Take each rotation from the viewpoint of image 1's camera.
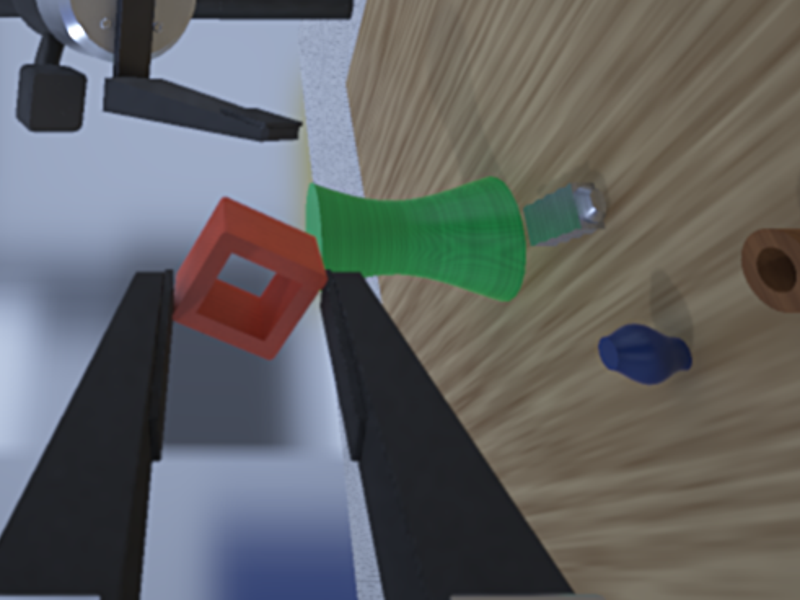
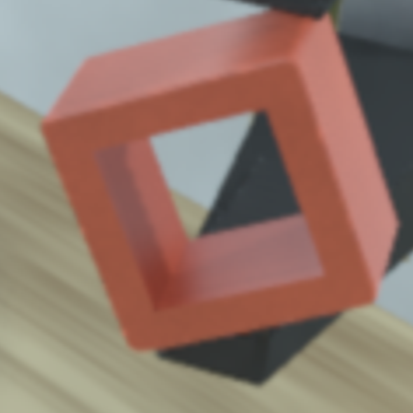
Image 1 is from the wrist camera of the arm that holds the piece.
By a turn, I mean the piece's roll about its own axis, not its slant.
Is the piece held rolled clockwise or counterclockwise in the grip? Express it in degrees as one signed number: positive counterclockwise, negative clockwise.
-27
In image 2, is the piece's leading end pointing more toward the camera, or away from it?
toward
